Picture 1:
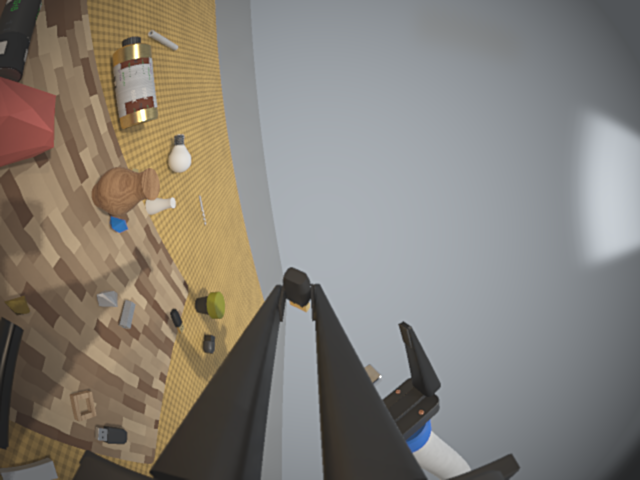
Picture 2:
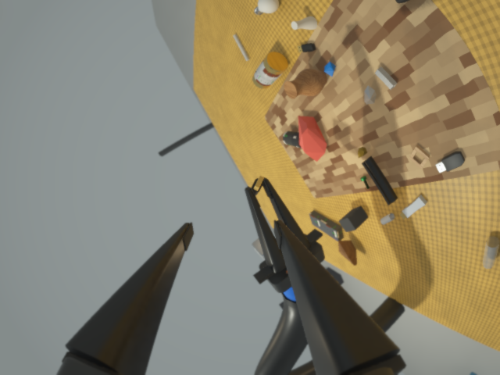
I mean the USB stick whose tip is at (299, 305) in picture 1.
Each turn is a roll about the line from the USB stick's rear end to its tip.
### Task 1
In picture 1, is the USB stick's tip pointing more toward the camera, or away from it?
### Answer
Away
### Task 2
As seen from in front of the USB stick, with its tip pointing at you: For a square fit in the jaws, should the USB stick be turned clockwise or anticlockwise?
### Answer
Clockwise
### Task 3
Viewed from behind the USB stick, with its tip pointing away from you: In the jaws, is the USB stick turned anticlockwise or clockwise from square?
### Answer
Clockwise
